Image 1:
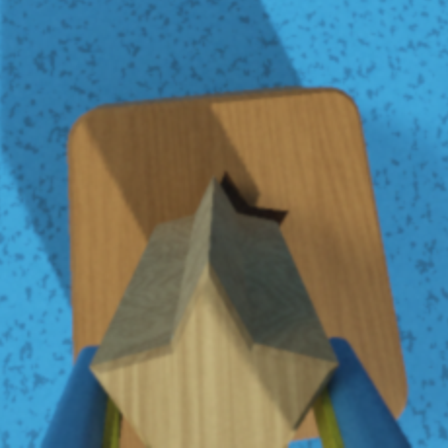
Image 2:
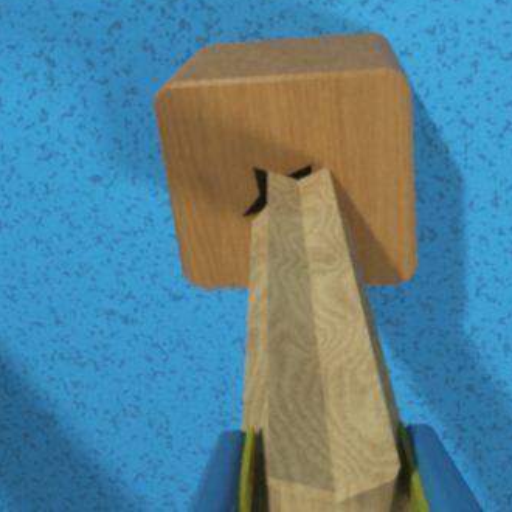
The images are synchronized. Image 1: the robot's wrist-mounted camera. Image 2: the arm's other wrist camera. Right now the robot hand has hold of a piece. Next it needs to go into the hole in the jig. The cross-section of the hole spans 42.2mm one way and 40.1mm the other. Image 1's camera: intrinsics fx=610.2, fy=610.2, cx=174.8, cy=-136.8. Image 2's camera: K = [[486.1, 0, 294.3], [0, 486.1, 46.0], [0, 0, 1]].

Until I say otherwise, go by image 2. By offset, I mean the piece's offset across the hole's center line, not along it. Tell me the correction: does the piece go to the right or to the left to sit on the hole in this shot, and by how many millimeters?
To the left, 5.6 millimeters
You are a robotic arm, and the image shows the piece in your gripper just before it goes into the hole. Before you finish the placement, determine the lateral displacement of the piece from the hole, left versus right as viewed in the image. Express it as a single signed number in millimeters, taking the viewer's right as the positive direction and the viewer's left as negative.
+5.6 mm
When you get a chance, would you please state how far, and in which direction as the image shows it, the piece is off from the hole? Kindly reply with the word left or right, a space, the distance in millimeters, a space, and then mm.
right 5.6 mm
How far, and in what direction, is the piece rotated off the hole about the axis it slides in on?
3 degrees clockwise
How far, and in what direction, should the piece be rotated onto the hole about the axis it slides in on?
3 degrees counterclockwise
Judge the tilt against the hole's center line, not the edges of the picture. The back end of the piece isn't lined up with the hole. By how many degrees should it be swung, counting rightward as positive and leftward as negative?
-7°
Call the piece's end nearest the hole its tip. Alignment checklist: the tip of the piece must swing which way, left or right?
right
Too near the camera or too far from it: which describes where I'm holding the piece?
Too near the camera.
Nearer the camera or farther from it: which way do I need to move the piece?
Farther from it.
